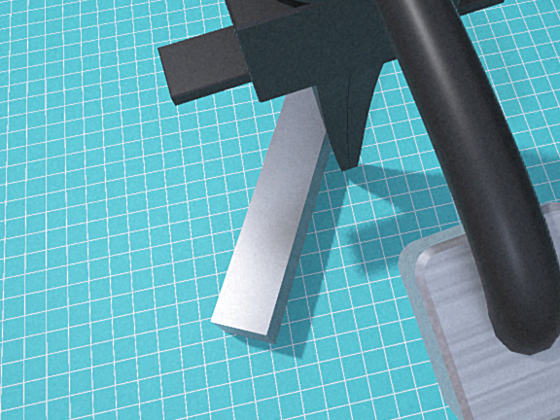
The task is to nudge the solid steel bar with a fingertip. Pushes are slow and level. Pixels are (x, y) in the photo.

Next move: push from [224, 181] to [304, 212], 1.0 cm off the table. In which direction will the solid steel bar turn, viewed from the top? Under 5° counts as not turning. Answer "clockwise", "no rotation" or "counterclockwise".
clockwise
